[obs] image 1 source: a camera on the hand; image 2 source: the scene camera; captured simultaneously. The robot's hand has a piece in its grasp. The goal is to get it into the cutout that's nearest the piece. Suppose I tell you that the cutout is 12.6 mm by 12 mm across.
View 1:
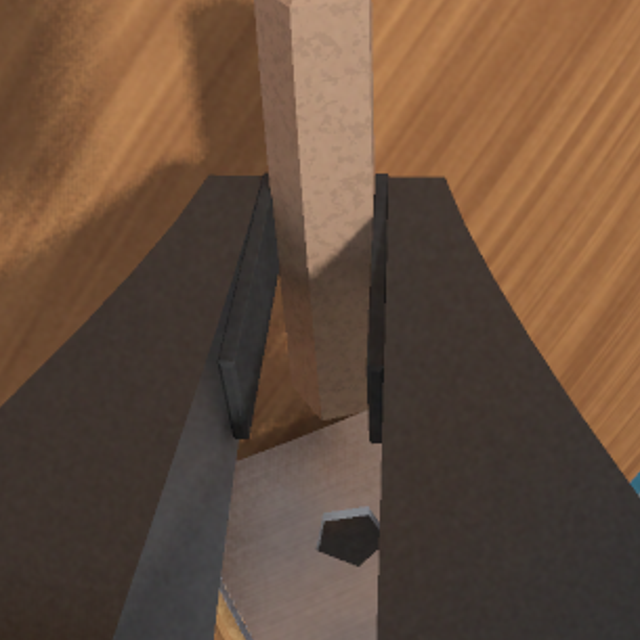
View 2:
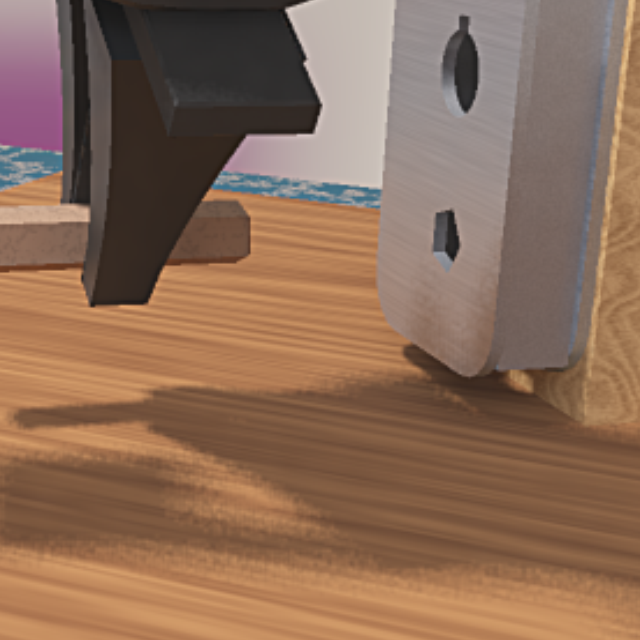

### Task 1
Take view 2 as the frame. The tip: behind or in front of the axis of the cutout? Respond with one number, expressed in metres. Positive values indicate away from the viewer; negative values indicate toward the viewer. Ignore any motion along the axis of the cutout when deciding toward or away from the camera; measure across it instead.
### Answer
-0.0020

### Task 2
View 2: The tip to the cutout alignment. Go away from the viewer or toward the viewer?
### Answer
Away

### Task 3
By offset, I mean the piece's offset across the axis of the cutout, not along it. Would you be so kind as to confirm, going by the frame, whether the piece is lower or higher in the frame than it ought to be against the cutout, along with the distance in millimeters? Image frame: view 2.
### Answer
Higher, 2.6 mm

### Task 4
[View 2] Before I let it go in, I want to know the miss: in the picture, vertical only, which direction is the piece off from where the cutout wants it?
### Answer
Up

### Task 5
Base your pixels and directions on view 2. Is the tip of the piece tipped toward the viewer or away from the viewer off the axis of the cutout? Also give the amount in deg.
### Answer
0 degrees
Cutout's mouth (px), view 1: (351, 534)
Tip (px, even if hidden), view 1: (339, 390)
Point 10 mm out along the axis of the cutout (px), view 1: (348, 502)
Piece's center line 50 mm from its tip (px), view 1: (319, 32)
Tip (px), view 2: (242, 232)
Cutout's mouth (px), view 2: (445, 239)
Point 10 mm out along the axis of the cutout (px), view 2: (397, 240)
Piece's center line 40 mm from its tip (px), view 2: (28, 240)
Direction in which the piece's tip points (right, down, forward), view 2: [0.96, -0.07, 0.29]
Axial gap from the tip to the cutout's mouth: 0.0415 m
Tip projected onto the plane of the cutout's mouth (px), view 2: (450, 225)
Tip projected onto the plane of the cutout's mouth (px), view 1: (352, 550)
